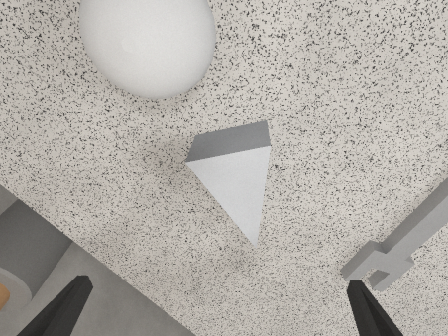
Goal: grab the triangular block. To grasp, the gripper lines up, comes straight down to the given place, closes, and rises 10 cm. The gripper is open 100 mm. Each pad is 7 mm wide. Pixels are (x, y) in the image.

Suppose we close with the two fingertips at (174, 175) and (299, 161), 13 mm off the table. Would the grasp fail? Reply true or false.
false
